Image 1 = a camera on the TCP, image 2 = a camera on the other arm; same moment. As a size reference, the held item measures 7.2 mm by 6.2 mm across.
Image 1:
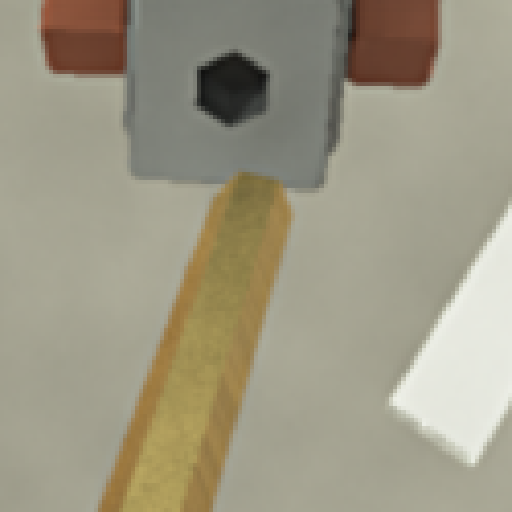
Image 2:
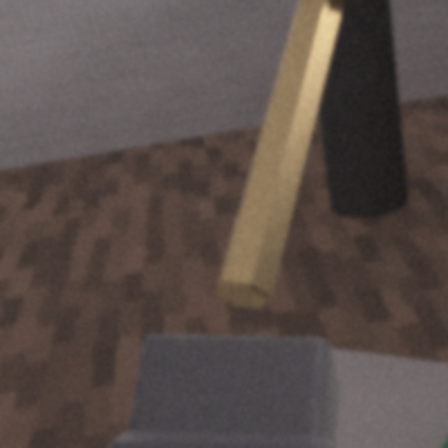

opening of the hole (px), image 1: (232, 89)
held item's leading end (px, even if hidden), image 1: (254, 202)
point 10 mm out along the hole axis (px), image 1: (227, 131)
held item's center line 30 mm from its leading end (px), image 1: (186, 415)
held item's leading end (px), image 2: (242, 297)
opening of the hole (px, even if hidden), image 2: (248, 362)
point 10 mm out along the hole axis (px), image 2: (257, 275)
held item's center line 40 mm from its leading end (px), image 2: (308, 49)
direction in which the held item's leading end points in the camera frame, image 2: [-0.15, 0.80, -0.58]
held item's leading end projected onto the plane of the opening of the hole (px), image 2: (233, 378)
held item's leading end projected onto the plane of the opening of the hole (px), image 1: (257, 157)
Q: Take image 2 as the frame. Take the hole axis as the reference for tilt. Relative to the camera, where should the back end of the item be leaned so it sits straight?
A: Toward the camera
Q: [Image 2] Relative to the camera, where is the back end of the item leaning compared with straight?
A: Away from the camera
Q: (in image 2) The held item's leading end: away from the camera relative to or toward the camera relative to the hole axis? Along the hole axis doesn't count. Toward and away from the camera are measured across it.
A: away
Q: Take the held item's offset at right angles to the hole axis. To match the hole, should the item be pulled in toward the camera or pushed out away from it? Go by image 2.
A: Pulled in
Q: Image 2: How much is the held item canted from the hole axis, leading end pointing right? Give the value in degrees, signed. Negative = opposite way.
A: -8
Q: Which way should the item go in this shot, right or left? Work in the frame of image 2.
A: It should go right.
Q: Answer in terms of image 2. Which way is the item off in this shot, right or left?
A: It's off to the left.
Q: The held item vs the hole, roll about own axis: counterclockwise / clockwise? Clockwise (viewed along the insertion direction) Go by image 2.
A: counterclockwise
